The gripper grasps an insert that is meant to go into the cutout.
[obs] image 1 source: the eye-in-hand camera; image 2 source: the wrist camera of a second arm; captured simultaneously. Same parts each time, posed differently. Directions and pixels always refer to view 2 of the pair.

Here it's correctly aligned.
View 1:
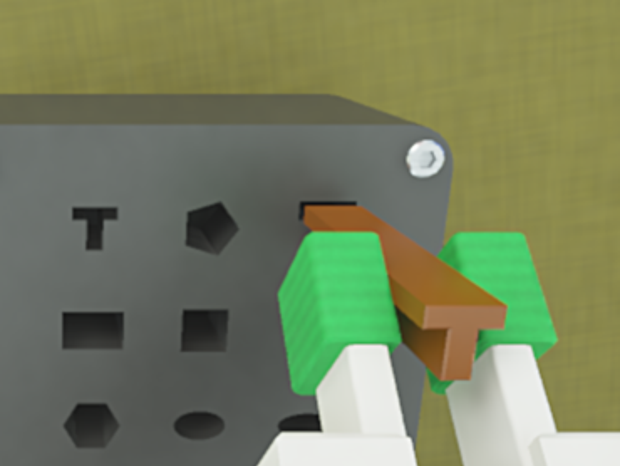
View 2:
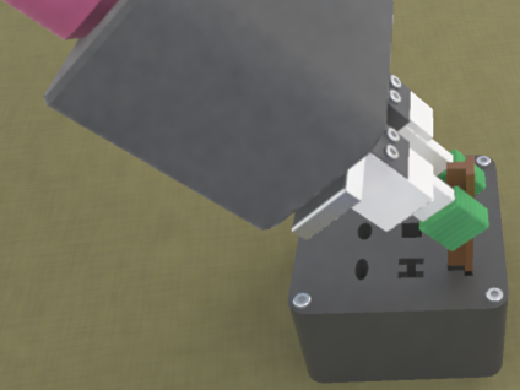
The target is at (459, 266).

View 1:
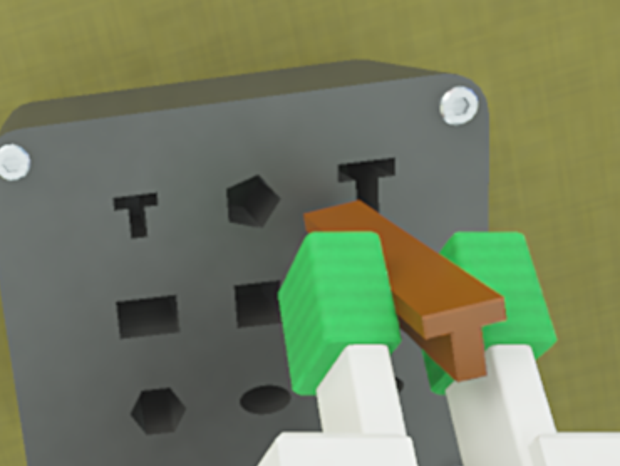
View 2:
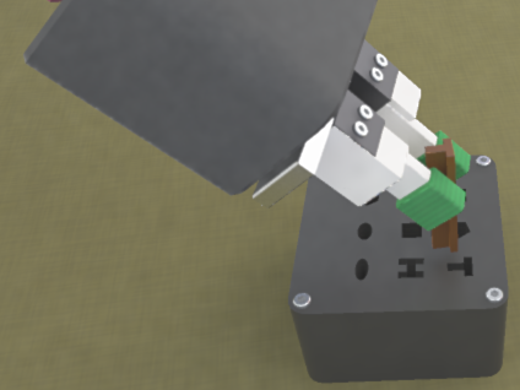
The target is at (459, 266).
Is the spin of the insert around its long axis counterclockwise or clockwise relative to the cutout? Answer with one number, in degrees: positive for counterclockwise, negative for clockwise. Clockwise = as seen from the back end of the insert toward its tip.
+7
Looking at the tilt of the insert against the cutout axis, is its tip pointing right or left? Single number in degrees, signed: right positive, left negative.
+1
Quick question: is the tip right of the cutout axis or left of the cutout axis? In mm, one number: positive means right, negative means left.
-6.0
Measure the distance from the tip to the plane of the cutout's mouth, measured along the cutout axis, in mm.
5.0 mm

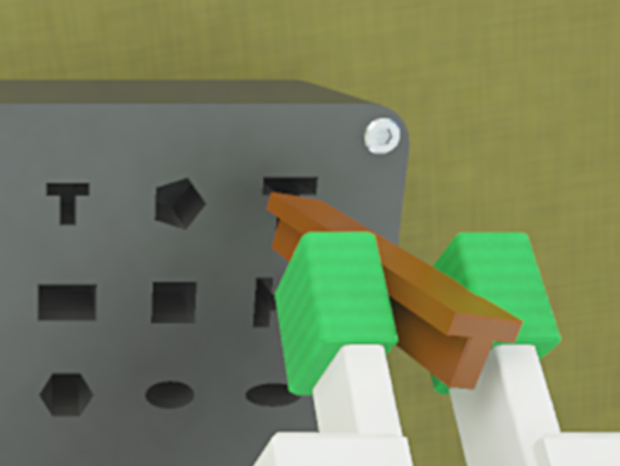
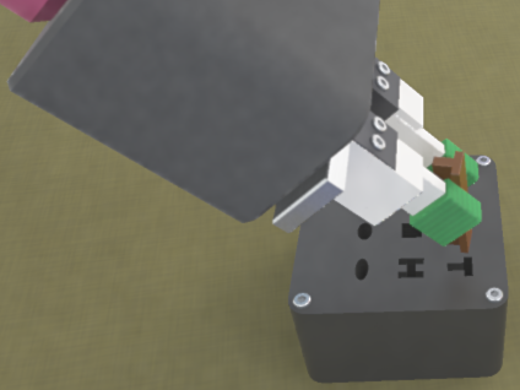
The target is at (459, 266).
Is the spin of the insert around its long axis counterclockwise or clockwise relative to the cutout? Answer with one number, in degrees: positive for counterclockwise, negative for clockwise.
-11
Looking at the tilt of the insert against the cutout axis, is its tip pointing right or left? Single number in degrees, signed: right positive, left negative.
+4
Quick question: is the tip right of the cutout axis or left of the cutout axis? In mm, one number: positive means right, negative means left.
-0.8
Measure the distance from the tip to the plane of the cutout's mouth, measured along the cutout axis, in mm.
11.1 mm

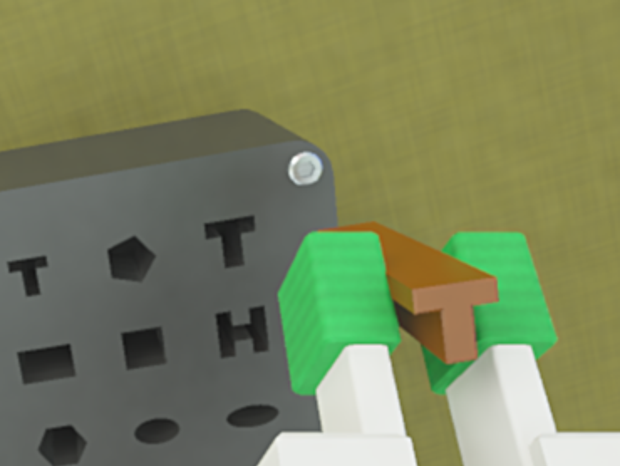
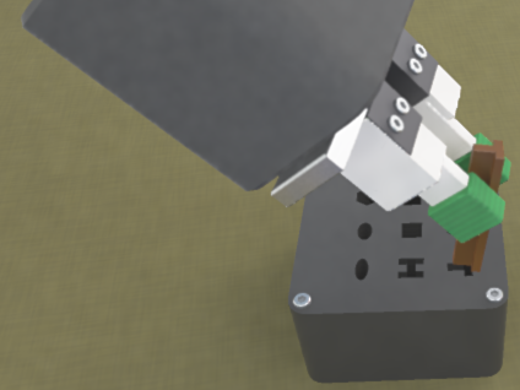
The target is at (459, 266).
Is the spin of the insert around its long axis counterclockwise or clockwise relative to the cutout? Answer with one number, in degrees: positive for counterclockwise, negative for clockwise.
0
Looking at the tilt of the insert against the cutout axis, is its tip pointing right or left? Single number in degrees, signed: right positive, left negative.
-7
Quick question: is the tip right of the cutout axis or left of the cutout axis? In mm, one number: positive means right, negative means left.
+2.2
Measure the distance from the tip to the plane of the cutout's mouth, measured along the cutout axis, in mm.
21.2 mm
